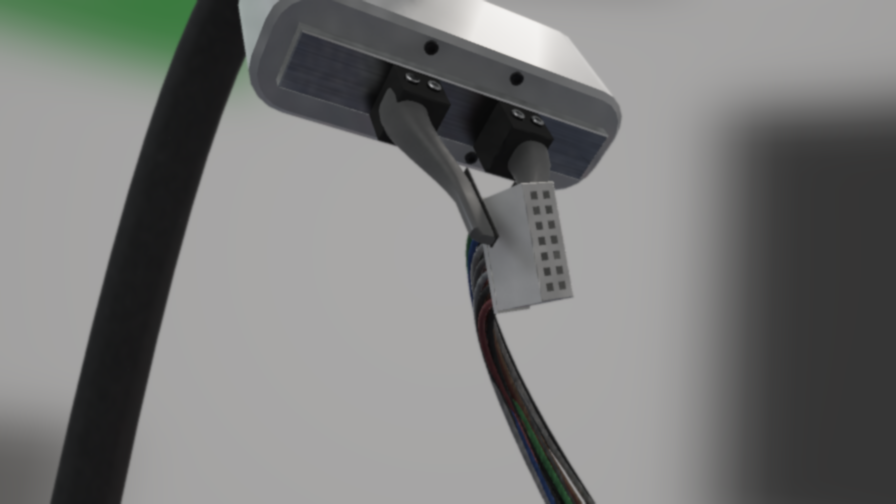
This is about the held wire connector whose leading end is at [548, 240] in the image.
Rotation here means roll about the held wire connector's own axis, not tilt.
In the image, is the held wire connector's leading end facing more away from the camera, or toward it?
toward
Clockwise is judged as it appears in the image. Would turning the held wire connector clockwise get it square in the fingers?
yes
